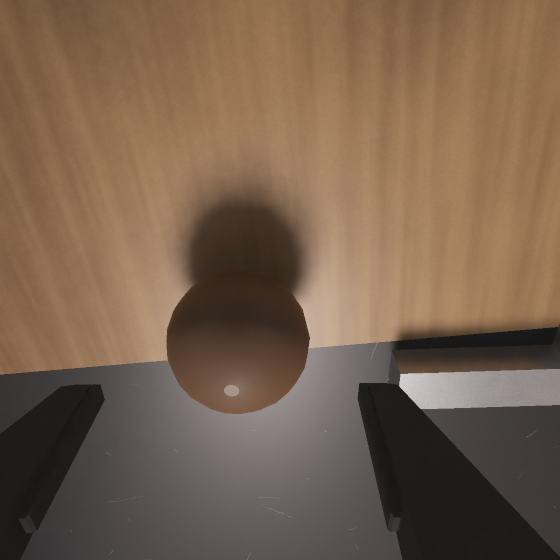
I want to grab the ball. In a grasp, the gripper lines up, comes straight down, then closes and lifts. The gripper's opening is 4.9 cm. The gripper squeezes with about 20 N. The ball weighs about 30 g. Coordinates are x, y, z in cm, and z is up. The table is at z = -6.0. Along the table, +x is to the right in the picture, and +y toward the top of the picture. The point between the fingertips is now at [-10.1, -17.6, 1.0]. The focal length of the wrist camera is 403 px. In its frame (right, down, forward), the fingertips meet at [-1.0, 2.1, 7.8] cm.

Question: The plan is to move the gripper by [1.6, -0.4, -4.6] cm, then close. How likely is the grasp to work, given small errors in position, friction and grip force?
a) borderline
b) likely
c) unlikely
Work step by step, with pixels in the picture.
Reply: Open fingertips: [219, 289] and [383, 288]
Their height above the table: 2.4 cm
Way in: a finger hits the ball at [212, 317].
Answer: c

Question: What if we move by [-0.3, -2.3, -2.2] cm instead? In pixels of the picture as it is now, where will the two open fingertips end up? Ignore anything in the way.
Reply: [143, 396] and [326, 395]

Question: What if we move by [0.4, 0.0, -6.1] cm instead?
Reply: [189, 255] and [339, 254]

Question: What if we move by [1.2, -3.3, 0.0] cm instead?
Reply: [183, 496] and [395, 495]

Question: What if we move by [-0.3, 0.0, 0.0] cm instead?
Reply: [87, 391] and [342, 389]

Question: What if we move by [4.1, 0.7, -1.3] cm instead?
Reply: [314, 320] and [545, 319]
